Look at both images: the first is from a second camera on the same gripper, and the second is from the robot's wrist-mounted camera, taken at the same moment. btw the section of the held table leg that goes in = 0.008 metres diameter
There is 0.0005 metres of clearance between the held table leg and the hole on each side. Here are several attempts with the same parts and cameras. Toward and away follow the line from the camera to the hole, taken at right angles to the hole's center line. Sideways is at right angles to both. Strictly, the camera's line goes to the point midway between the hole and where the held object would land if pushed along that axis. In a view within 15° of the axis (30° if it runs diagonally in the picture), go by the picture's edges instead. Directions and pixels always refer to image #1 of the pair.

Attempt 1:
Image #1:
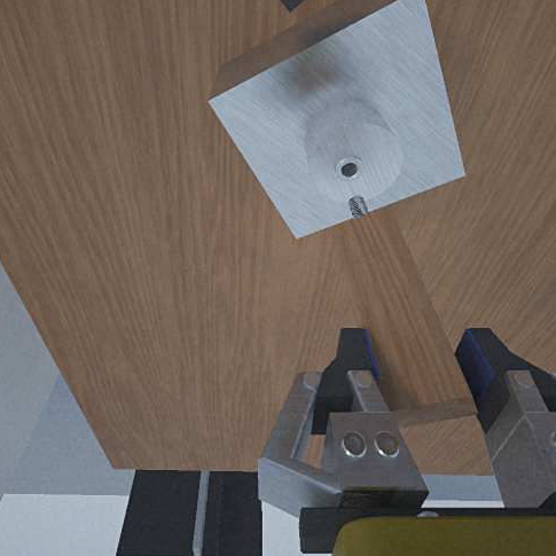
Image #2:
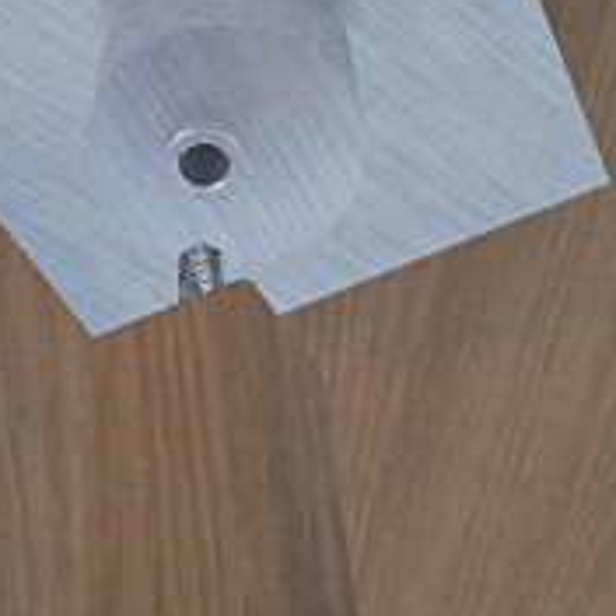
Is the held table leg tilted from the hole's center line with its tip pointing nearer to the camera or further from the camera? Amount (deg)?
9.8 degrees nearer

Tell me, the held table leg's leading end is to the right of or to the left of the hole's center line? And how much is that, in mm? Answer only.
2.2 mm left
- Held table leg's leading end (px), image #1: (355, 200)
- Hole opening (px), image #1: (349, 170)
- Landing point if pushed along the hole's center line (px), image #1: (348, 178)
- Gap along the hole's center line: 19.6 mm

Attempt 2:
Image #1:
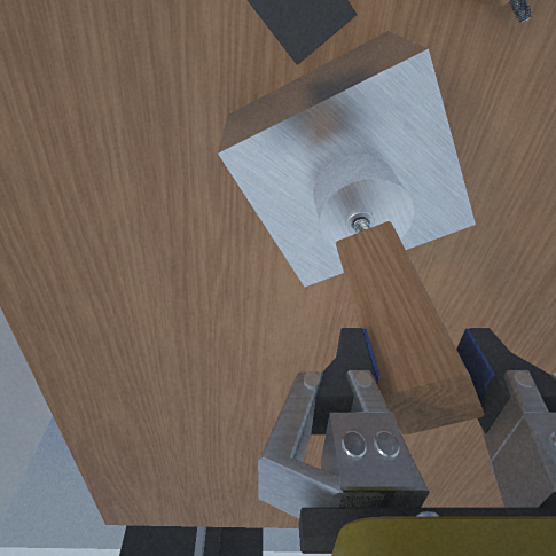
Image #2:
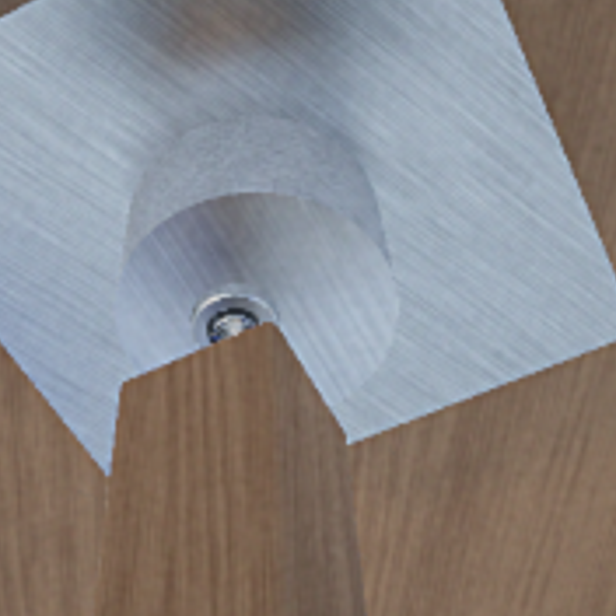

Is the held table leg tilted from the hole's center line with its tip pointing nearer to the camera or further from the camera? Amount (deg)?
0.0 degrees

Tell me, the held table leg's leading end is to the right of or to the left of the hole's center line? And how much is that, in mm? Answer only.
0.0 mm
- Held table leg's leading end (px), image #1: (360, 224)
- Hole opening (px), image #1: (360, 224)
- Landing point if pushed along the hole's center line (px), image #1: (360, 224)
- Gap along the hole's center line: 0.6 mm

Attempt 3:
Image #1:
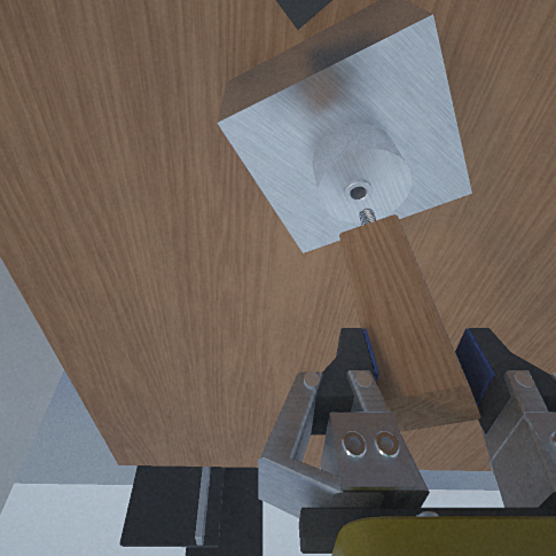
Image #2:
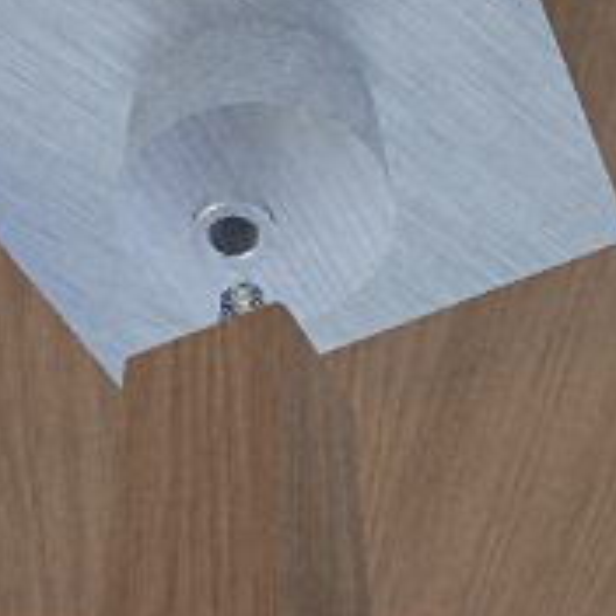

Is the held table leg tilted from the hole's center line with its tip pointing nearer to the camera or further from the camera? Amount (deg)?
0.0 degrees

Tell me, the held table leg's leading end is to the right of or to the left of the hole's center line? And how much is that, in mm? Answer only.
0.2 mm right
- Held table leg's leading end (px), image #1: (366, 213)
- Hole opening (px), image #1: (358, 193)
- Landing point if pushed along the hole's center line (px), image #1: (360, 198)
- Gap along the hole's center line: 12.6 mm

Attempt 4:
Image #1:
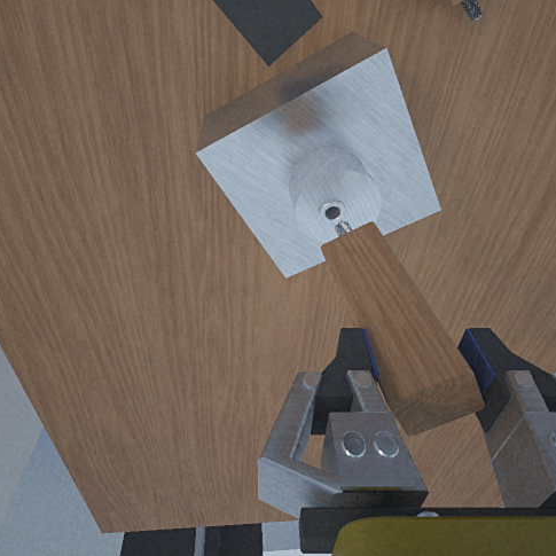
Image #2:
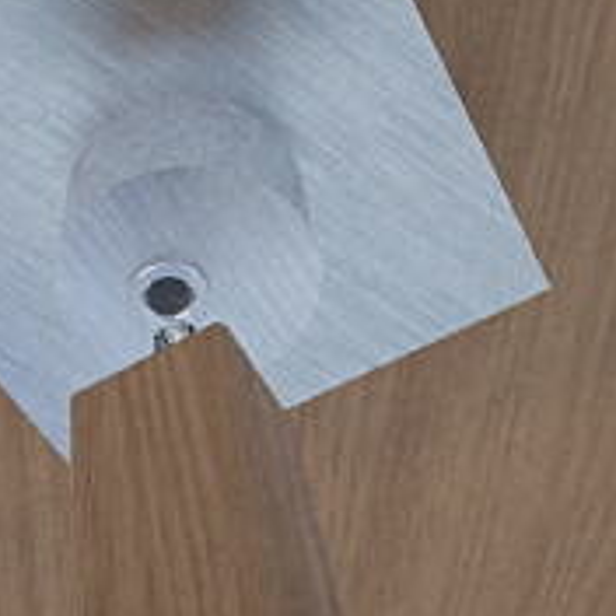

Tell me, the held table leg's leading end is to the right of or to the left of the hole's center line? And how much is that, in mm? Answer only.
1.7 mm right
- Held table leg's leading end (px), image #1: (341, 226)
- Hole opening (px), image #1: (332, 213)
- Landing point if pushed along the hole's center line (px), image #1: (335, 210)
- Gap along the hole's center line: 14.5 mm

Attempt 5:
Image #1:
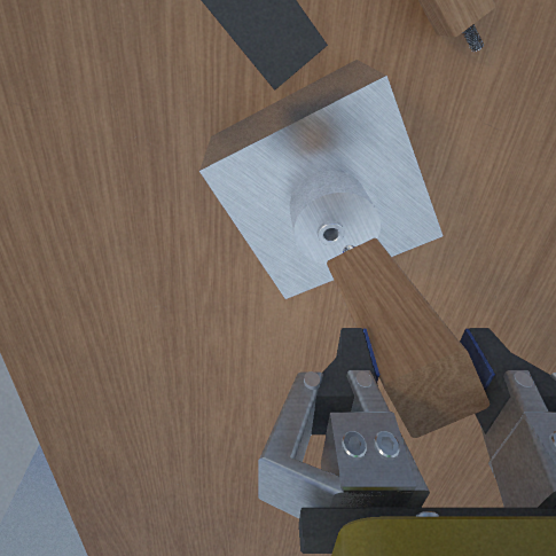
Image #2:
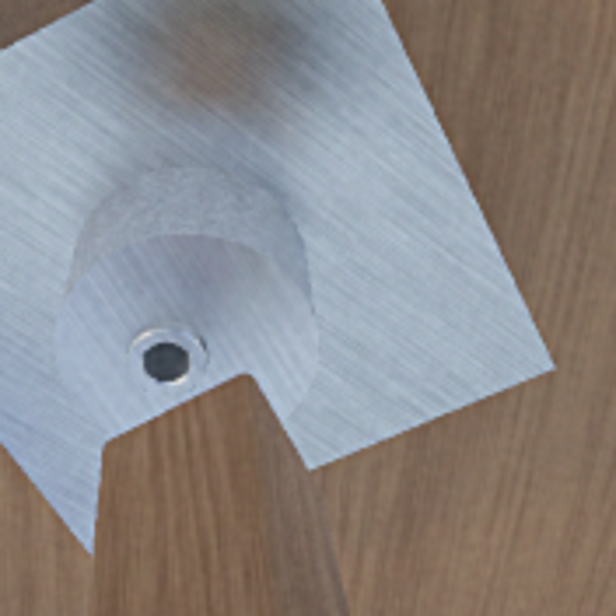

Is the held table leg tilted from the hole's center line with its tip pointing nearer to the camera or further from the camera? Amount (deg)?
8.0 degrees further

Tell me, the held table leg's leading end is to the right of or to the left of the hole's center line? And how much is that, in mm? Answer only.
6.4 mm right
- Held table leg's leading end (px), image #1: (349, 250)
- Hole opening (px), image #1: (331, 235)
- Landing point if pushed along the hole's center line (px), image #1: (344, 239)
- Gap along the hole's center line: 10.5 mm
